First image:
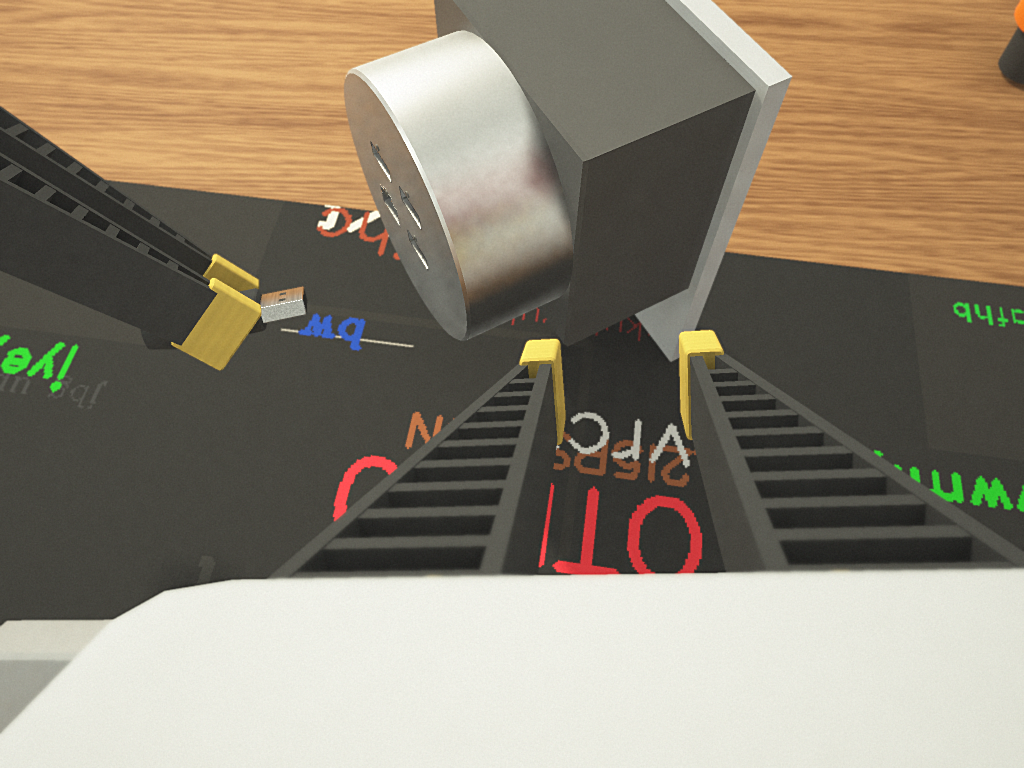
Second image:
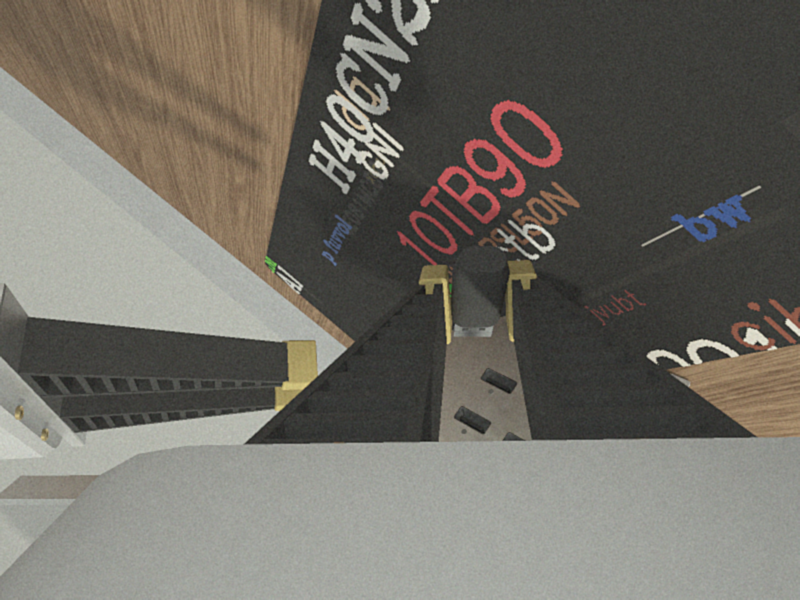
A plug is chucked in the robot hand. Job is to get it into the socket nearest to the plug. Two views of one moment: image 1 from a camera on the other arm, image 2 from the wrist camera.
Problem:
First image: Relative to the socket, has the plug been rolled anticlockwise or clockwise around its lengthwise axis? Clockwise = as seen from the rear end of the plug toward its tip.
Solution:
anticlockwise
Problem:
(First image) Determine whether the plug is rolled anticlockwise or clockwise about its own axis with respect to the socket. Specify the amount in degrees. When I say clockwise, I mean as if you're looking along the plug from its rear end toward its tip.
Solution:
35° anticlockwise
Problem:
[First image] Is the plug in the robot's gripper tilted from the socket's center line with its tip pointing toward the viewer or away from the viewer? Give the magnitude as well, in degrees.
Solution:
8° toward
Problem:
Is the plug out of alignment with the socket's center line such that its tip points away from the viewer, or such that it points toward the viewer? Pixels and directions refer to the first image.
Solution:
toward
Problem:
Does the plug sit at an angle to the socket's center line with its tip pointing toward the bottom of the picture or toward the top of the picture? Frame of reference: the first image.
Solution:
down
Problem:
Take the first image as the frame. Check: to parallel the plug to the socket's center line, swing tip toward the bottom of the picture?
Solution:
no
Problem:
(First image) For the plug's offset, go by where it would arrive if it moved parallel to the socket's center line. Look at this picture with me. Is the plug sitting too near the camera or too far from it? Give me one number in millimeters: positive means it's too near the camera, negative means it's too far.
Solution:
+5 mm
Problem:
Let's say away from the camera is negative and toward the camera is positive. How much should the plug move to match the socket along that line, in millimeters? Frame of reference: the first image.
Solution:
-5 mm
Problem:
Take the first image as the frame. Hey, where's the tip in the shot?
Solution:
x=305, y=300
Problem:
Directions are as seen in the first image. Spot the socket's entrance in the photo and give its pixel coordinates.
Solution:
x=417, y=250
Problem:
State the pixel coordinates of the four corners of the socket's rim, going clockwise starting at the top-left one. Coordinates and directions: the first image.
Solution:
x=407, y=229, x=426, y=259, x=428, y=270, x=409, y=240
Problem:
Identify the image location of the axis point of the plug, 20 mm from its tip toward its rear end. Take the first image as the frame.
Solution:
x=232, y=314
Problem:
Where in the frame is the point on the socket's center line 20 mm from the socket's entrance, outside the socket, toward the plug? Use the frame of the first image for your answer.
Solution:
x=355, y=276
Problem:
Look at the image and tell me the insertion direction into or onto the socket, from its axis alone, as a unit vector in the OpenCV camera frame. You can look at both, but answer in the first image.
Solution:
[0.87, -0.43, 0.23]
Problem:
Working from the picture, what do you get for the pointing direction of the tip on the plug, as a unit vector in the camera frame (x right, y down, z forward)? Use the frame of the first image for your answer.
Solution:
[0.97, -0.22, 0.14]
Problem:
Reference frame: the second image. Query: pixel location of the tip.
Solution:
x=472, y=330
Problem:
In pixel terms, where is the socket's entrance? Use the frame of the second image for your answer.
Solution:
x=498, y=380
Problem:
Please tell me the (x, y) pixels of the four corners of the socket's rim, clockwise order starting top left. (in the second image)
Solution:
x=487, y=368, x=517, y=382, x=510, y=393, x=480, y=378
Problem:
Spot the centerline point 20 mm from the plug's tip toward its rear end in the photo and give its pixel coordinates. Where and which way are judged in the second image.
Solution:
x=476, y=301
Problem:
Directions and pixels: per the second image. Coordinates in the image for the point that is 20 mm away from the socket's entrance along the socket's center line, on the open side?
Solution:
x=493, y=352
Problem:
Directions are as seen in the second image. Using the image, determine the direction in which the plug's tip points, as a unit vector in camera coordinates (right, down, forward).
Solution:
[0.05, 0.48, 0.88]
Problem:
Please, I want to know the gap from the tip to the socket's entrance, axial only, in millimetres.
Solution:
36
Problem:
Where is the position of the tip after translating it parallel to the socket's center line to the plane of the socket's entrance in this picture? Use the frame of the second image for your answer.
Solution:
x=484, y=384
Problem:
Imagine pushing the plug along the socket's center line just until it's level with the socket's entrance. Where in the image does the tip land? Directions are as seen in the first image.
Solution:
x=421, y=250
